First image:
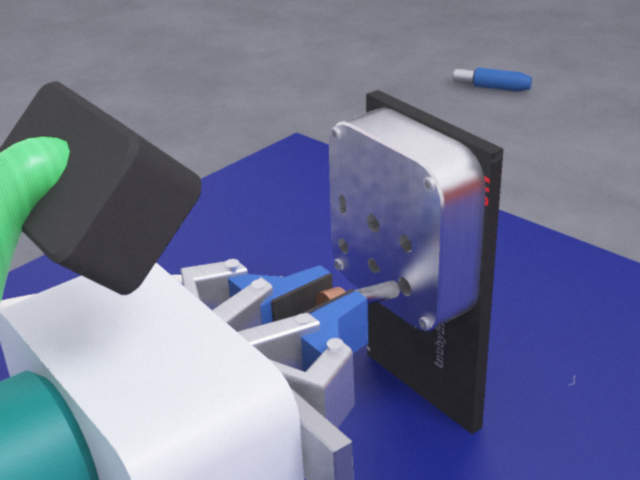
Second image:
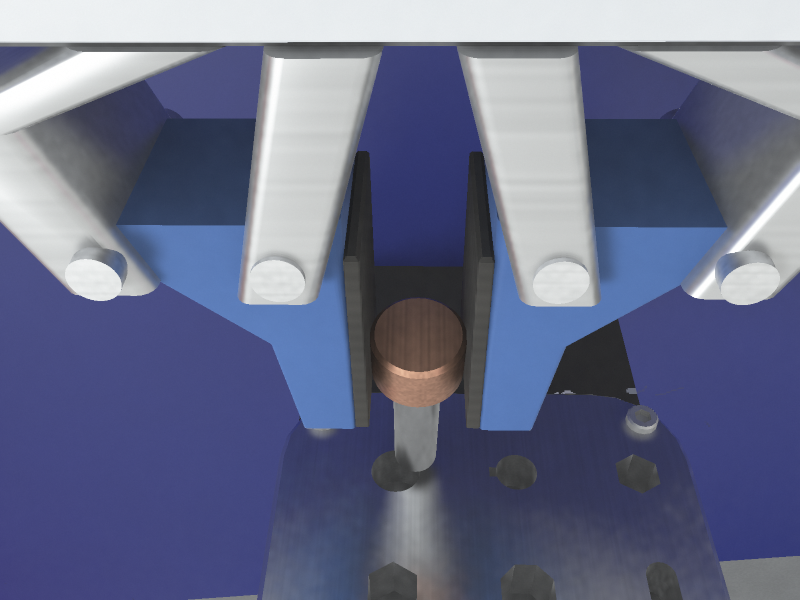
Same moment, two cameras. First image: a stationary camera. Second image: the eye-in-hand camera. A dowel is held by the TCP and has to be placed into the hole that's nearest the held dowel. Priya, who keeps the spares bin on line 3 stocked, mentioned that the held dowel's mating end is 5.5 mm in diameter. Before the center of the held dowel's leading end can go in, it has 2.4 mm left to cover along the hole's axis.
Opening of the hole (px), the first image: [404, 286]
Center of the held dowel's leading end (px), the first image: [393, 288]
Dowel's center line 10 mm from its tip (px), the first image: [370, 295]
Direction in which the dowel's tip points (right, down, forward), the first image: [0.80, -0.17, 0.58]
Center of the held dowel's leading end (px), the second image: [415, 452]
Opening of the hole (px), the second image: [395, 470]
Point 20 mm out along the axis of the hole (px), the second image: [393, 371]
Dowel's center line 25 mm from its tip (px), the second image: [418, 352]
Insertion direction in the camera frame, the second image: [0.01, 0.72, 0.69]
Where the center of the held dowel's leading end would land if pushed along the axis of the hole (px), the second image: [415, 462]
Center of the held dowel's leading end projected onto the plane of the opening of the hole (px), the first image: [399, 286]
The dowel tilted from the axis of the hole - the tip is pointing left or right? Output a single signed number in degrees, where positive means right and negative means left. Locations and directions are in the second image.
0
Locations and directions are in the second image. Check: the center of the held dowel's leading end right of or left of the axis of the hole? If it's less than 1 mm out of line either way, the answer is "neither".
Right
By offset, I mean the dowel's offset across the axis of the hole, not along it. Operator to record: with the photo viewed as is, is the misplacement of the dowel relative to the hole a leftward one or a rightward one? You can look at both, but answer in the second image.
Rightward
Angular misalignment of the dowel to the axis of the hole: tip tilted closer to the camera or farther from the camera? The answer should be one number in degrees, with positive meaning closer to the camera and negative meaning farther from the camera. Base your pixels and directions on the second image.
-10
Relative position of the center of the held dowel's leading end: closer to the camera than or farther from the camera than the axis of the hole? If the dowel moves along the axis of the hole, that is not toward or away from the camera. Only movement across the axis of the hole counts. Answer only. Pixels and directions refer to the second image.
Farther
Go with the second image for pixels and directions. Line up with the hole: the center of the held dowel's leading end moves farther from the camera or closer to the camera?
Closer
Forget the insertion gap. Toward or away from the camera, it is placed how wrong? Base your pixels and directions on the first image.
Too far away from the camera
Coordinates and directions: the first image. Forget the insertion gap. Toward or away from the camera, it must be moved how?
Toward the camera
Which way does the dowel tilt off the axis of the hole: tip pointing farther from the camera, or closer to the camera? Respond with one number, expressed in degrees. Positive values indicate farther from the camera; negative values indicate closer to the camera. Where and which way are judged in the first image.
+7
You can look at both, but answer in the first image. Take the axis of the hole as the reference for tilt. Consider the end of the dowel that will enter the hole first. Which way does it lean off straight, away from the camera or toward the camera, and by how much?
Away from the camera, 7°
